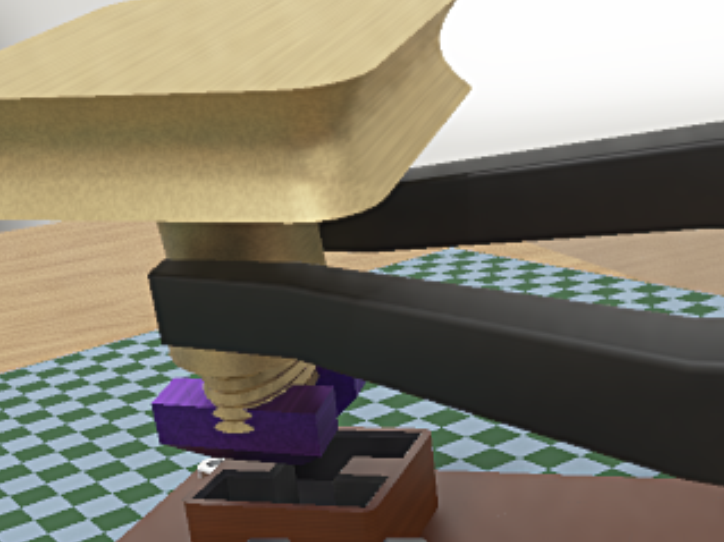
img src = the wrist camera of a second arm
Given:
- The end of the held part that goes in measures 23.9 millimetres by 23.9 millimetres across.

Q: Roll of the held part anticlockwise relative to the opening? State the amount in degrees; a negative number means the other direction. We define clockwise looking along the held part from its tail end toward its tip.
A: +2.0
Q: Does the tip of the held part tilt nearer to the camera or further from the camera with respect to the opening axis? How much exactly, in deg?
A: 8.6 degrees further
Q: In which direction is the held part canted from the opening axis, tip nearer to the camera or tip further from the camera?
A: further
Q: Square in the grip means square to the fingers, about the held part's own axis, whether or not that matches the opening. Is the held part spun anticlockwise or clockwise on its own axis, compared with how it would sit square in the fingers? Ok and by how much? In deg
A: 0.0 degrees
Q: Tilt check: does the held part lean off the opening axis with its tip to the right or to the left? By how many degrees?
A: 0.3 degrees left
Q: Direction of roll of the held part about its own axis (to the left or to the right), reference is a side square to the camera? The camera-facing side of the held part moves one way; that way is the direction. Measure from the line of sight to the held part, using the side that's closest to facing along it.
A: left
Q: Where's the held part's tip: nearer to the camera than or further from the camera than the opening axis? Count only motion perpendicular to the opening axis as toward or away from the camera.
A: further
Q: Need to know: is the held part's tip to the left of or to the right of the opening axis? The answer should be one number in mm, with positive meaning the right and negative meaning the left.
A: -4.8
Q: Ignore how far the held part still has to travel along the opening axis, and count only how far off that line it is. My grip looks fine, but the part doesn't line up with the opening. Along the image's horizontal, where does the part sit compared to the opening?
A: To the left of it.
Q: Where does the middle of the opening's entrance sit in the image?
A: [311, 464]
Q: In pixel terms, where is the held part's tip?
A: [274, 437]
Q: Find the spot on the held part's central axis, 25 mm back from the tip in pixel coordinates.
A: [249, 279]
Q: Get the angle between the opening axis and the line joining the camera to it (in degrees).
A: 67.3
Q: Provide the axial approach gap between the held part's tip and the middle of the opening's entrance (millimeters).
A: 4.2
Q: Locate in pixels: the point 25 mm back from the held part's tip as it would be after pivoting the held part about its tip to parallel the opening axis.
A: [247, 271]
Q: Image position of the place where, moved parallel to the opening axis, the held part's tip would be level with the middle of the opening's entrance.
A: [278, 464]
